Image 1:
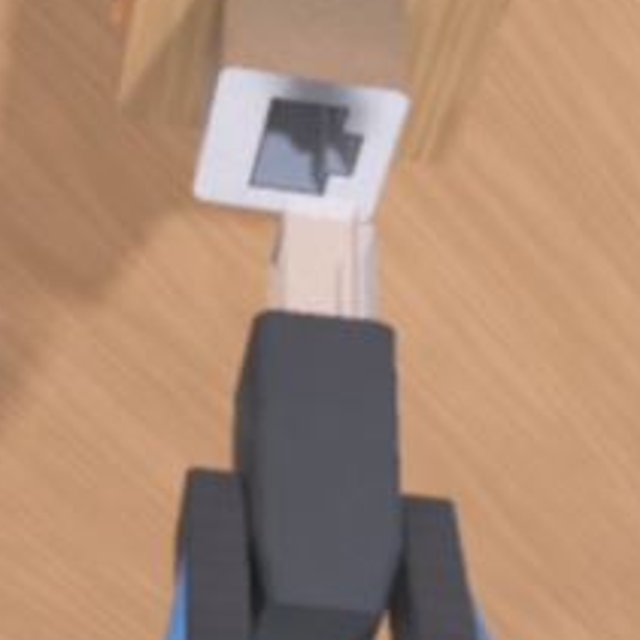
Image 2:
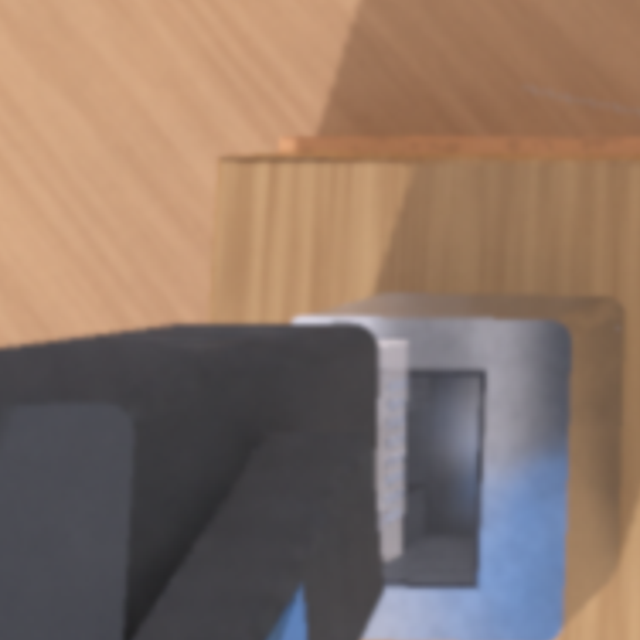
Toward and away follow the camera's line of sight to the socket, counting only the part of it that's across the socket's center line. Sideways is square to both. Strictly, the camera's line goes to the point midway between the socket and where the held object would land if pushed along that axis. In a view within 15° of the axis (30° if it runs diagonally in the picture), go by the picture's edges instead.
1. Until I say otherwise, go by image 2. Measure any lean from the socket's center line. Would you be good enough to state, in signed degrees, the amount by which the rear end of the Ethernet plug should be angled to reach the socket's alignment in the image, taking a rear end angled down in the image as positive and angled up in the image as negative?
+3°
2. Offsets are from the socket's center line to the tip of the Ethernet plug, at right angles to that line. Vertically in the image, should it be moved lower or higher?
Lower
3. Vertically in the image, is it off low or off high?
High
